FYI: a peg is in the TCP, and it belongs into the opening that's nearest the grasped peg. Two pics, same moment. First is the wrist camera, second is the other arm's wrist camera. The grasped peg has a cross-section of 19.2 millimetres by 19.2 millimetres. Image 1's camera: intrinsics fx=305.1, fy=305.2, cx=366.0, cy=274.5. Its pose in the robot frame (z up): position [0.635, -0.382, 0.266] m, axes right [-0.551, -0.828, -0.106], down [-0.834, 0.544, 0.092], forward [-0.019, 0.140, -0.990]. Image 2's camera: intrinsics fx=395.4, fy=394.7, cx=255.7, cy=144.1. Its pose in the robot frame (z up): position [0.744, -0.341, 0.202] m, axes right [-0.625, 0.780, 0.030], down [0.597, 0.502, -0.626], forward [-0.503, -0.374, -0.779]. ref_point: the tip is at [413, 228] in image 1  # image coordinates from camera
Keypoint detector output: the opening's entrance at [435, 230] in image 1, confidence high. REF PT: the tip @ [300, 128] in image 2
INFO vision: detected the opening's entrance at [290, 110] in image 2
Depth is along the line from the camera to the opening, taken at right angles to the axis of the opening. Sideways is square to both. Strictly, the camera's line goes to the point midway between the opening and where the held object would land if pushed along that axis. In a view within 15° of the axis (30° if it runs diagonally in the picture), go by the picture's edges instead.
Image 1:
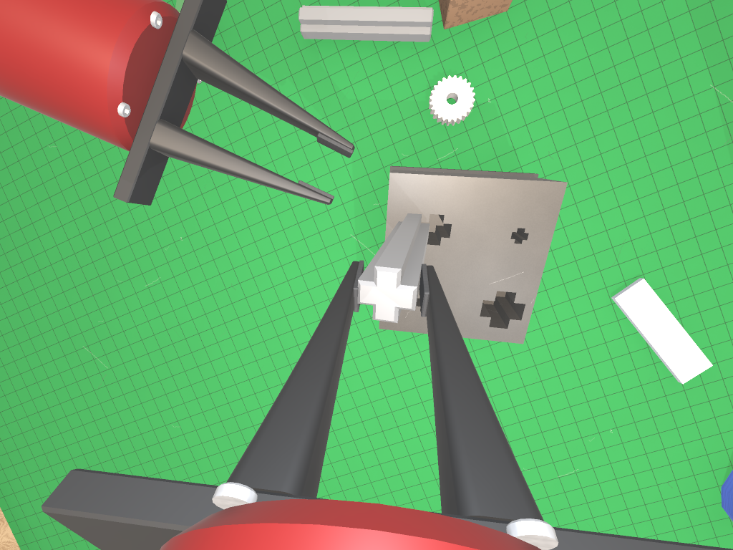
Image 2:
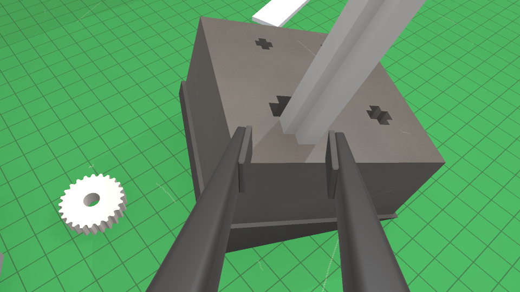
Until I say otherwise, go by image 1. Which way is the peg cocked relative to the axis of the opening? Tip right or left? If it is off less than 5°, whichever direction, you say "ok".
Right
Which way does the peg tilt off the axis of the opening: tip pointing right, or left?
Right
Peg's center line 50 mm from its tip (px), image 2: [357, 42]
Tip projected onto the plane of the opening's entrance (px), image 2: [297, 131]
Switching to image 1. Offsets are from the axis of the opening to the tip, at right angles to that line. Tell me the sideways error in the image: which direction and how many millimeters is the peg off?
Left, 13.5 mm
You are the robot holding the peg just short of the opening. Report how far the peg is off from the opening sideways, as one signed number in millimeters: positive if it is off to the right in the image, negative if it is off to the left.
-13.5 mm
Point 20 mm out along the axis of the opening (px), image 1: [438, 237]
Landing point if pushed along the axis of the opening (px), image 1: [413, 227]
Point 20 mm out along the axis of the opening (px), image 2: [306, 77]
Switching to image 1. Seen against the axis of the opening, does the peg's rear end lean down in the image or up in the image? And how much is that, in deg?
0°
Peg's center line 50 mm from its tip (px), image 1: [404, 250]
